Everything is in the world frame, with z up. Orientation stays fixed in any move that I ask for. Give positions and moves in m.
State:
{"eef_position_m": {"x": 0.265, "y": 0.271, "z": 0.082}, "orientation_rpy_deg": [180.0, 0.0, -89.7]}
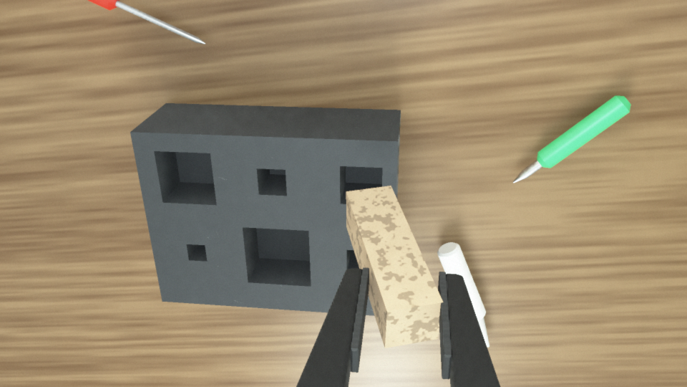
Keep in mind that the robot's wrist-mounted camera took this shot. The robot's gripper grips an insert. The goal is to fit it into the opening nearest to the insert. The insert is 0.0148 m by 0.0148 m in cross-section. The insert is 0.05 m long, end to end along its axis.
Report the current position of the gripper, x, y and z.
{"x": 0.265, "y": 0.271, "z": 0.082}
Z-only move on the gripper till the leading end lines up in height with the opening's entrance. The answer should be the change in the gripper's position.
{"x": 0.000, "y": 0.000, "z": -0.017}
